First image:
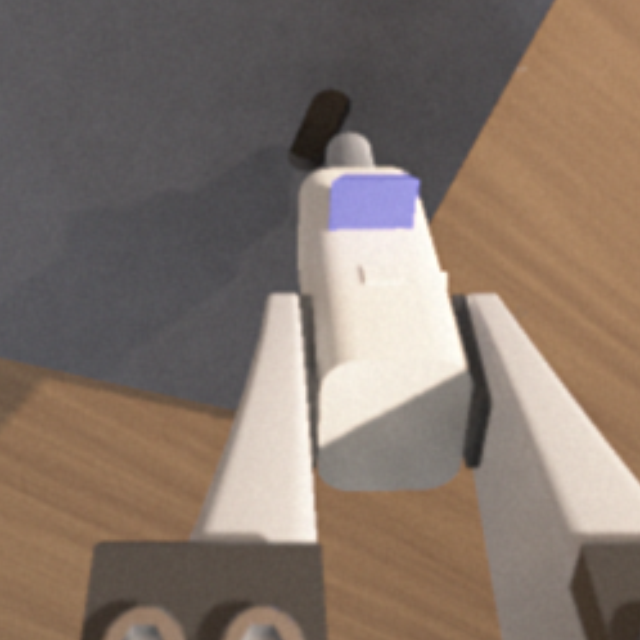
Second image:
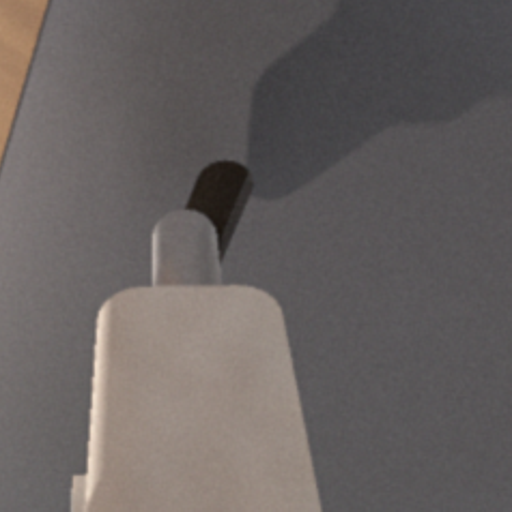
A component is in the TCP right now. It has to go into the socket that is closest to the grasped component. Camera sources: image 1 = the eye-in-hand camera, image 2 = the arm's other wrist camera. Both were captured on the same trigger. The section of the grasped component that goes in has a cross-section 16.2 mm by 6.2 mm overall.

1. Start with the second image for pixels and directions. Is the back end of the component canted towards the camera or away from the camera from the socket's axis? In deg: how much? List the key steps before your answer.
Tip at [184, 270]
20 mm back along its center line: [195, 454]
If it were straight, that would be at [199, 444]
The difference has a component of 10.6 px away from the camera
At about 9.23 px/mm, that's 10.6 / 9.23 = 1.1 mm
Its back end leans asin(1.1 / 20) = 3° that way, so its tip points towards the camera
Answer: away, 3 degrees
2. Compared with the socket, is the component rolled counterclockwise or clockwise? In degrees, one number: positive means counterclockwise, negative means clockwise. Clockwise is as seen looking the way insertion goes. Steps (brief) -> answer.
Across its tip, its midline runs from [154, 270] to [213, 269]
Matched to the socket, that would run from [156, 263] to [211, 277]
So it's rolled about 19° counterclockwise
Answer: 19
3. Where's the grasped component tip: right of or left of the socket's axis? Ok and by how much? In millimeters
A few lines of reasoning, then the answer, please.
Tip at [184, 270], socket at [209, 220]
Gap along the axis ≈ 9.7 mm
Pushed straight in, it lands at [179, 211]
Its miss has a component of 29.6 px left
Scale that way ≈ 8.88 px/mm
Offset = 29.6 / 8.88 = 3.3 mm
Answer: left, 3.3 mm
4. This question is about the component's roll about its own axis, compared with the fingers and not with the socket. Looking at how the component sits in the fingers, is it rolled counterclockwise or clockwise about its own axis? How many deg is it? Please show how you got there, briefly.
Across its tip, its midline runs from [154, 270] to [213, 269]
Square in the fingers, that would run from [154, 270] to [213, 269]
So it's rolled about 0°
Answer: 0 degrees
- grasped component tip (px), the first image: [346, 176]
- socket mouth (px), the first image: [319, 131]
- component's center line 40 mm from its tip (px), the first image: [384, 384]
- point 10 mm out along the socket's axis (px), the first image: [323, 171]
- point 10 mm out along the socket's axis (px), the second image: [218, 281]
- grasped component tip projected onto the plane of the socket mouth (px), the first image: [340, 138]
